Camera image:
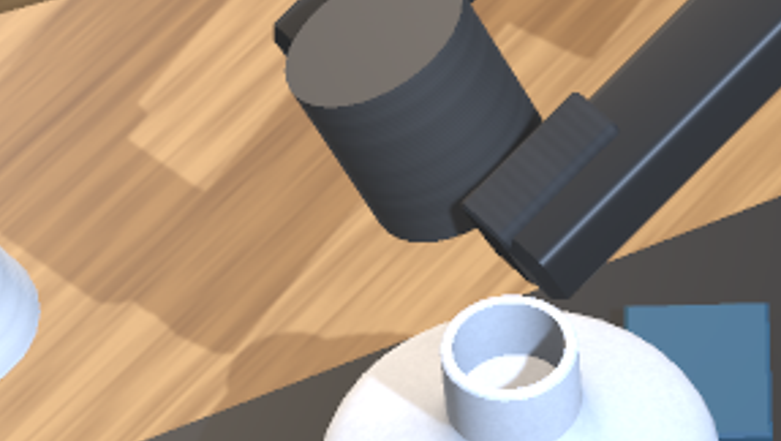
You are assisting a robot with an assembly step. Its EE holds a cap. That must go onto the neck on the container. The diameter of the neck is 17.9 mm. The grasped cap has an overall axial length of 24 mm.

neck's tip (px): [508, 345]
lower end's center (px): [462, 172]
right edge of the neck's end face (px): [577, 339]
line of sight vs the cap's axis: 54°
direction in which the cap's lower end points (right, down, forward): [0.42, 0.65, 0.63]
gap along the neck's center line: 32 mm
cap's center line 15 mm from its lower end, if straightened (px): [454, 89]
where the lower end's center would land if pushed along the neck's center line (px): [478, 342]

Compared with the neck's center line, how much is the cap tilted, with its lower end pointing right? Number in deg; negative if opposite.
22

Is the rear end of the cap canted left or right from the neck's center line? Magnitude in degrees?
22° left

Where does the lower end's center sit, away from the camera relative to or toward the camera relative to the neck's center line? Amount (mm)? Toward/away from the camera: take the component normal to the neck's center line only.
1 mm away

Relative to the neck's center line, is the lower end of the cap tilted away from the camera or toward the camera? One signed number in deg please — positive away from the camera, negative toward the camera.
-8

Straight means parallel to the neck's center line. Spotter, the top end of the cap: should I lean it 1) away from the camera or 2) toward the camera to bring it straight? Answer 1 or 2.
2
